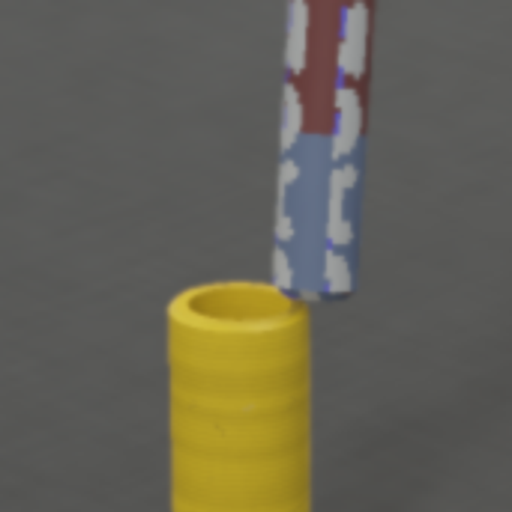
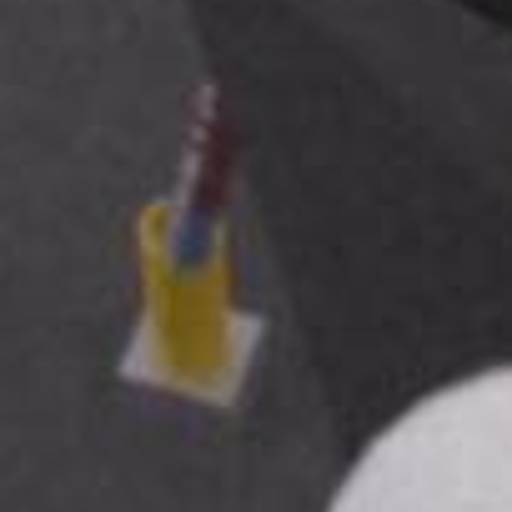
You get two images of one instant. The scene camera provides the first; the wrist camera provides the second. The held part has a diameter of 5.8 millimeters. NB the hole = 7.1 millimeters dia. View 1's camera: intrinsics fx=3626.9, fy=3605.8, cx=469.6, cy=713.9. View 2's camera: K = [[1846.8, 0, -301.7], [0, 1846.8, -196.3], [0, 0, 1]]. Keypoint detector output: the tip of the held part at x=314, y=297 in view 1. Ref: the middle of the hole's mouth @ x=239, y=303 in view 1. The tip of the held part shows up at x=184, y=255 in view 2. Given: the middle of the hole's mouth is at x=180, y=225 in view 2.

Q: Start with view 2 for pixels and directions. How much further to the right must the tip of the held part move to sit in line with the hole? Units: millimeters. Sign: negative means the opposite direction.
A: -0.1
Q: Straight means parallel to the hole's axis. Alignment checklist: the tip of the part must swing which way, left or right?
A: right
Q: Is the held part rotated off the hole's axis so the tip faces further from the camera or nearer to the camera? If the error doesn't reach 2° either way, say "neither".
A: Further
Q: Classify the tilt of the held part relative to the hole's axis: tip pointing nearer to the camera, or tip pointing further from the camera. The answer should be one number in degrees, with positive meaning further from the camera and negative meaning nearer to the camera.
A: 2.5
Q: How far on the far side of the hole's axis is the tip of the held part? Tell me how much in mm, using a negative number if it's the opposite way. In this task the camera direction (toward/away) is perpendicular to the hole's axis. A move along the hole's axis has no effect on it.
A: -5.2
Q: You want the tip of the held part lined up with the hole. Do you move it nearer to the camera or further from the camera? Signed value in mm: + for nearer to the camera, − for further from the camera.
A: -5.2
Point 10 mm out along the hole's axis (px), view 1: x=237, y=163
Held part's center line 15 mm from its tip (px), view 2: x=205, y=171
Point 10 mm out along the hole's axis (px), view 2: x=174, y=166
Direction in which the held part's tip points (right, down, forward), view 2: [0.00, 0.78, 0.62]
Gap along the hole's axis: 0.6 mm
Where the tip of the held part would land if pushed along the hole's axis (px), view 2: x=184, y=259
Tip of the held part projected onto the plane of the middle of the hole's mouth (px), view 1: x=314, y=305
